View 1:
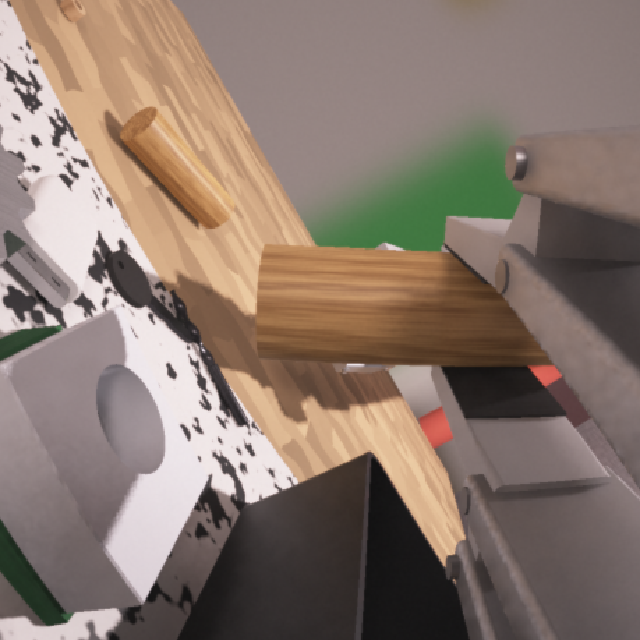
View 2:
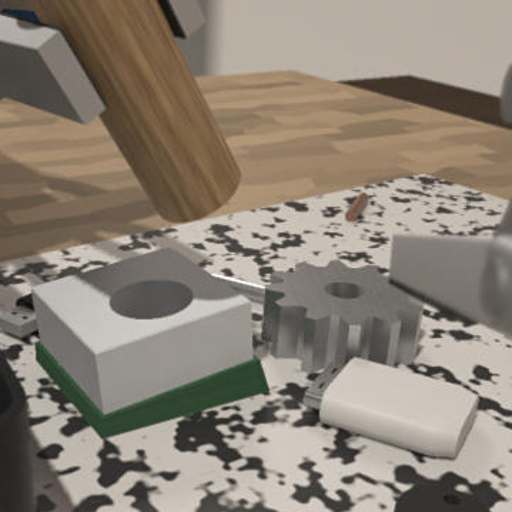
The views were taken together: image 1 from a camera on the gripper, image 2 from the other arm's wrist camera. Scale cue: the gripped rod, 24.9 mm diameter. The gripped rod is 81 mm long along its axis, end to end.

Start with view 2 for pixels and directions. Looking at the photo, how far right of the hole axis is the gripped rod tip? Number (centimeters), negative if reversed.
1.57
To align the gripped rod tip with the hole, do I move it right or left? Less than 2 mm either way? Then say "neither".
Left
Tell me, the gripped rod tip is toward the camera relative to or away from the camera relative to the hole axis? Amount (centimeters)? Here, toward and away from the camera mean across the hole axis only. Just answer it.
Toward, 0.60 cm
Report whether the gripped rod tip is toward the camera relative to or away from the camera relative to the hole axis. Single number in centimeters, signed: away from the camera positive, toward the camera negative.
-0.60
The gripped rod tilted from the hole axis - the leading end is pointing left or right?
Right
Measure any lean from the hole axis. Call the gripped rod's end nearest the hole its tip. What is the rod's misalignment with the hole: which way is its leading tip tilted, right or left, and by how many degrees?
Right, 21 degrees
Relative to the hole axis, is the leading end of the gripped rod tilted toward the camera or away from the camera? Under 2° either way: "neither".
Away
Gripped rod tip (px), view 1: [263, 301]
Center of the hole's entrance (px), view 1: [133, 418]
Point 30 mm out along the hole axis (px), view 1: [254, 374]
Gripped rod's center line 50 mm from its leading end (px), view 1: [490, 310]
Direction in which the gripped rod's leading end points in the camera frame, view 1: [-1.00, -0.05, 0.00]
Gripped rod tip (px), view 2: [197, 190]
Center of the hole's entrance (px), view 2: [151, 298]
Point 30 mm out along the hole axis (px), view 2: [141, 203]
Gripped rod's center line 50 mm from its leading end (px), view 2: [109, 29]
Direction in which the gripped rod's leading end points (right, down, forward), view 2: [0.41, 0.61, 0.68]
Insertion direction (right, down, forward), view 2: [0.07, 0.86, 0.51]
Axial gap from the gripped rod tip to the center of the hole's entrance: 3.48 cm
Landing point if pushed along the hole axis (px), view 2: [205, 303]
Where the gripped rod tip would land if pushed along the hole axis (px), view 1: [132, 355]
